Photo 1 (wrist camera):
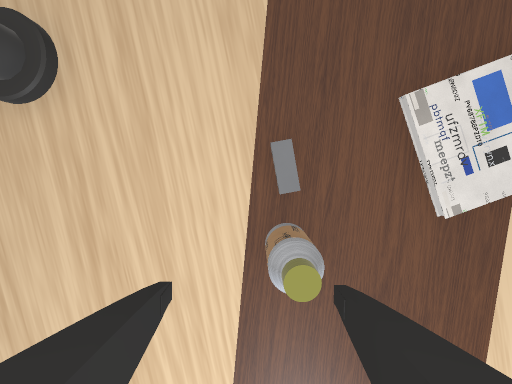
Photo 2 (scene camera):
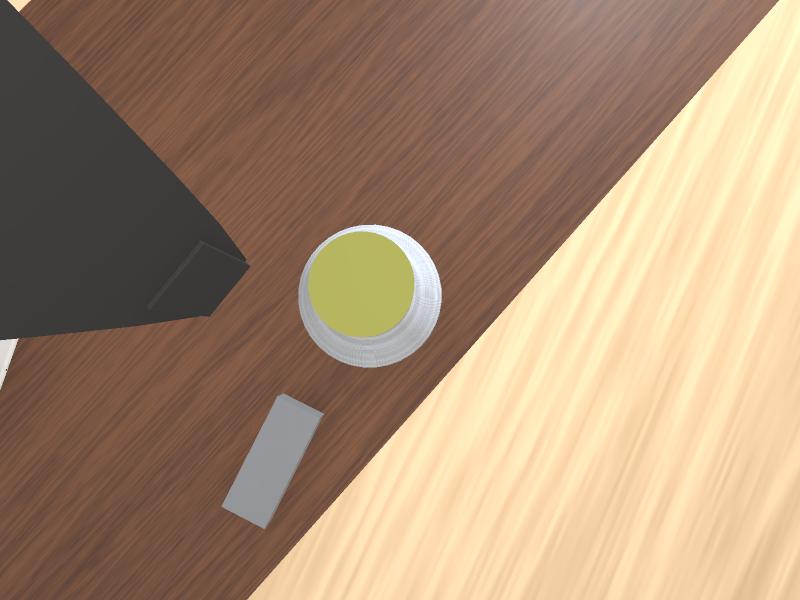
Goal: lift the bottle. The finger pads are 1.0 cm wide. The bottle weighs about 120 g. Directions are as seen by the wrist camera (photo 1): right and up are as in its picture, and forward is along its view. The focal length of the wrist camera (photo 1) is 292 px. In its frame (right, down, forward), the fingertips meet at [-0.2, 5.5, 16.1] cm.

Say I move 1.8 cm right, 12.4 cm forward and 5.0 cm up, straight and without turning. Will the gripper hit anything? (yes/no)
no

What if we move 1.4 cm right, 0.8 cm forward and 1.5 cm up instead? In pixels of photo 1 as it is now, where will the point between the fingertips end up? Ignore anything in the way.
[277, 261]
